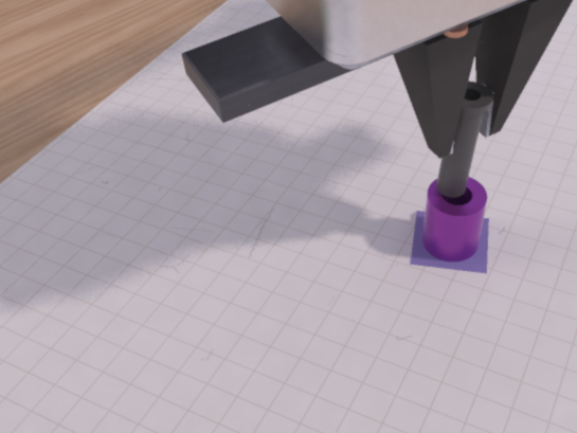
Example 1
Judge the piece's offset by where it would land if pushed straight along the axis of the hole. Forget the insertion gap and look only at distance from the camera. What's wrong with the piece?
Too far from the camera.
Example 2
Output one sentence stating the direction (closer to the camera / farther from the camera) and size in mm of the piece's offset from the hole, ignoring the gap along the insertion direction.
The piece is 2.3 mm farther from the camera.
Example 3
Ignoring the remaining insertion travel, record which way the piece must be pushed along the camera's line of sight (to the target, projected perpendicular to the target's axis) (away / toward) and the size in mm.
Toward, 2.3 mm
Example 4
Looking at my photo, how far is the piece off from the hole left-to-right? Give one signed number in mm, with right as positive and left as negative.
-1.9 mm
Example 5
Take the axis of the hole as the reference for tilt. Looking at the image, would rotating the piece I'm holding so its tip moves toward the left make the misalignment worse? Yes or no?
Yes
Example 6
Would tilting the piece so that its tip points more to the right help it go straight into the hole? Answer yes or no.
yes
